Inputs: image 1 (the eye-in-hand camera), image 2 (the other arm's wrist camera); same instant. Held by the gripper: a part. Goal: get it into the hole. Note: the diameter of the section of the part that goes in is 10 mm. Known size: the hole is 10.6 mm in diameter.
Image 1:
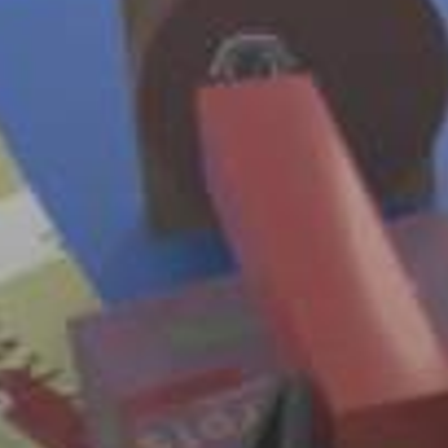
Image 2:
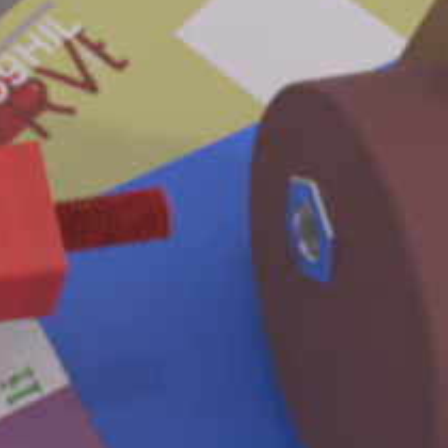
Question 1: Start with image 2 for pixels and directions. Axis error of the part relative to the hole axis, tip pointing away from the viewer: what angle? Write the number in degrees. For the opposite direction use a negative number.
3
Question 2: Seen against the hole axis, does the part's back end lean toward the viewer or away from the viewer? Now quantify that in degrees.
toward, 3°
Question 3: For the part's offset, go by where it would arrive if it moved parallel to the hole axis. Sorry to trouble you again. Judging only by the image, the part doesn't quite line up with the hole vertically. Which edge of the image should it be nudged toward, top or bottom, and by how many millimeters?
Bottom, 7.2 mm
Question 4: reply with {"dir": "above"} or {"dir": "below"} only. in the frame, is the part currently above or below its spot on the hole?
{"dir": "above"}
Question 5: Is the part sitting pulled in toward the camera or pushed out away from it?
Pulled in toward the camera, 2.7 mm.
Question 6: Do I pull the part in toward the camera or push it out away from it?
Push it out away from the camera, 2.7 mm.
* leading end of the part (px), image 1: [244, 97]
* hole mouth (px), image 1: [253, 70]
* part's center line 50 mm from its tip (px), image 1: [284, 190]
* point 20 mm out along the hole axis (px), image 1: [266, 102]
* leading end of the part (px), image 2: [164, 212]
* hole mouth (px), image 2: [307, 229]
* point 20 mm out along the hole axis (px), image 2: [199, 248]
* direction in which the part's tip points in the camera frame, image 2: [0.98, -0.13, 0.13]
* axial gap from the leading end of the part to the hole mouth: 25.8 mm
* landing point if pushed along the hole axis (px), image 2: [304, 189]
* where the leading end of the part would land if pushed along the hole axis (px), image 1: [228, 55]
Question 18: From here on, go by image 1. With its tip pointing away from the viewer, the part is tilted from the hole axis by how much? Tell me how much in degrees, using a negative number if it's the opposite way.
3
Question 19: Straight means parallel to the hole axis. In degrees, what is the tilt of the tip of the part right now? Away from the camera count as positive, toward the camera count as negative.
+3°
